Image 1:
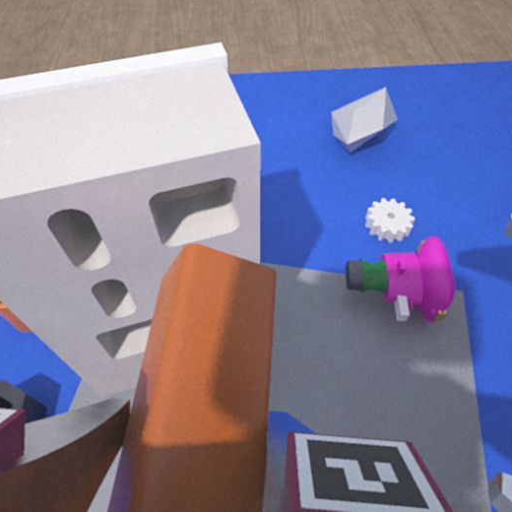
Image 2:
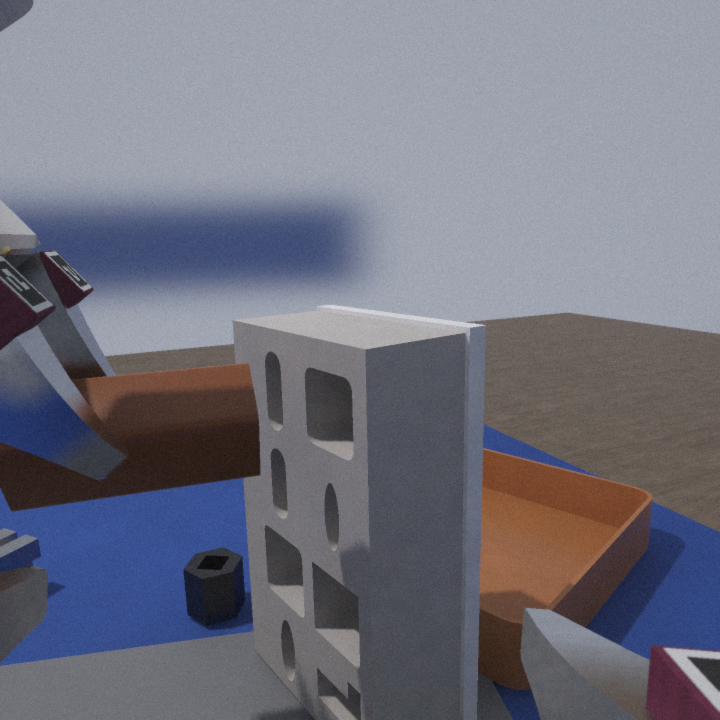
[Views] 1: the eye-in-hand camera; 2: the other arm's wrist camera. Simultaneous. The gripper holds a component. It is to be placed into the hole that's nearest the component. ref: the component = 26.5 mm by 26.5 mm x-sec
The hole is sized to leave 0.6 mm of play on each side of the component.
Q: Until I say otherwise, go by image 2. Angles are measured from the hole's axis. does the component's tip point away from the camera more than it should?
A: no

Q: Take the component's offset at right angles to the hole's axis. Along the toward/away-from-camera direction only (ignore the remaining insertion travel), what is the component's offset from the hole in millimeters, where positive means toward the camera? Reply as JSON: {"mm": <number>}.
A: {"mm": 1.0}

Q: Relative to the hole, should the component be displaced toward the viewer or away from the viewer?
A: Away from the viewer

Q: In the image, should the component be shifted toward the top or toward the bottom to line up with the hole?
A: Toward the bottom

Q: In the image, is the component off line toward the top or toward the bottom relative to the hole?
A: Toward the top

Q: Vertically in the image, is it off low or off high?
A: High

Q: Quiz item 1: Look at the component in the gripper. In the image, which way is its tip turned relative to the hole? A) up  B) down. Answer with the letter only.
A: B
